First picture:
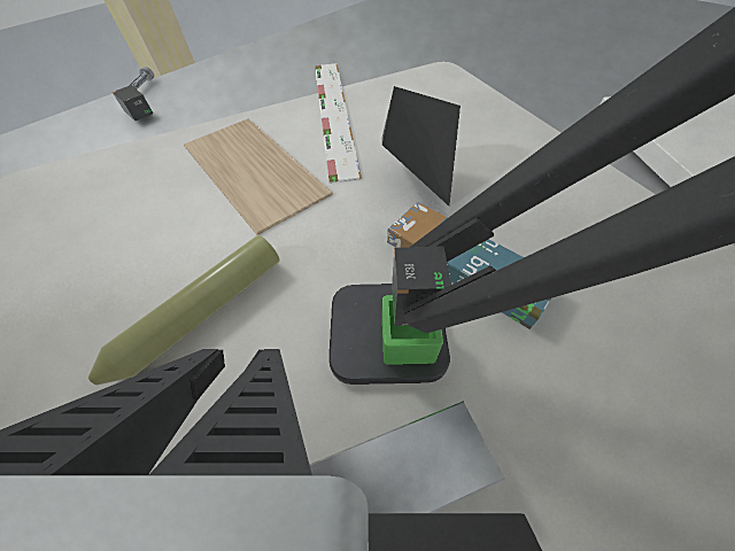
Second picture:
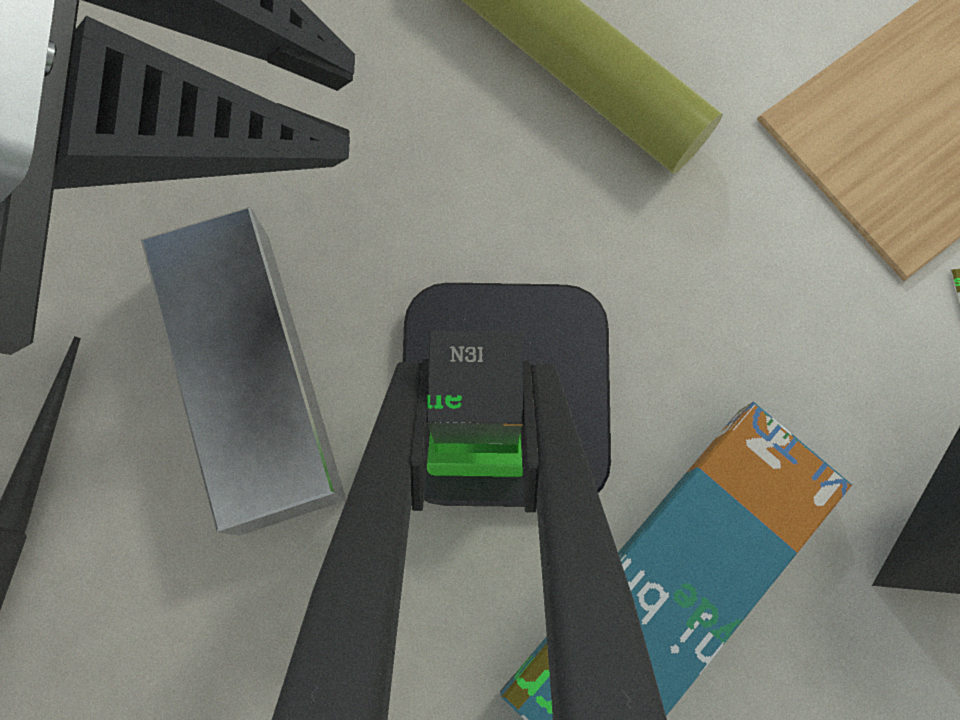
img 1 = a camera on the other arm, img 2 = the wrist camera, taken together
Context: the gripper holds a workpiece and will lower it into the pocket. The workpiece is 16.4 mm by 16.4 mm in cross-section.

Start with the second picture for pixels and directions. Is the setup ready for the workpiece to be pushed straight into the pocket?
Yes. It's lined up and straight, so slide it straight in.
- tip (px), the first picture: [414, 305]
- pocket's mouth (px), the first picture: [411, 318]
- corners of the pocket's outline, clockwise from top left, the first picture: [388, 300], [430, 299], [436, 338], [391, 339]
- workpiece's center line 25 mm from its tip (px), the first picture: [421, 266]
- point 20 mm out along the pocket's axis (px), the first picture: [416, 292]
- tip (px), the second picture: [476, 403]
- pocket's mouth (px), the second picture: [477, 411]
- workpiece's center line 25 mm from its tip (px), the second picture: [475, 376]
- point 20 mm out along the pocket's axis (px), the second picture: [478, 392]
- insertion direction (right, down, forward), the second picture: [-0.01, 0.23, 0.97]
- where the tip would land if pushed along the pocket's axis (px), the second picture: [476, 412]
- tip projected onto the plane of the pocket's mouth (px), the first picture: [412, 319]
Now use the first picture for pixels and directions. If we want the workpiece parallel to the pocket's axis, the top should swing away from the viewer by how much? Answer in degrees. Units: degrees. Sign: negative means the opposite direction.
0.7
